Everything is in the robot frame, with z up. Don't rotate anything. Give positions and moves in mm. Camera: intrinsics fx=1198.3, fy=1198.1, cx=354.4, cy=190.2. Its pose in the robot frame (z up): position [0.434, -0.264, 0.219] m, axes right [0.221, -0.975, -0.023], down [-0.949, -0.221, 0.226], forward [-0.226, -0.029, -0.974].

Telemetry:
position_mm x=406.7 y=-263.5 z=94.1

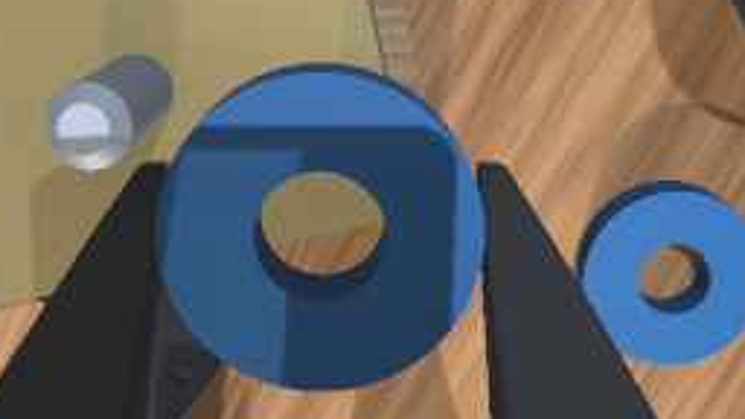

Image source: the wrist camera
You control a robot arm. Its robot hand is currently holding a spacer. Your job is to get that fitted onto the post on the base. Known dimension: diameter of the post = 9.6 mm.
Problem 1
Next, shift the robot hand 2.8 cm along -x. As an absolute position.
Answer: x=378.7 y=-263.5 z=94.1

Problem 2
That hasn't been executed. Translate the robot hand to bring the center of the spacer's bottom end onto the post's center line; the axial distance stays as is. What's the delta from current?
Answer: x=3.2 y=26.8 z=0.0
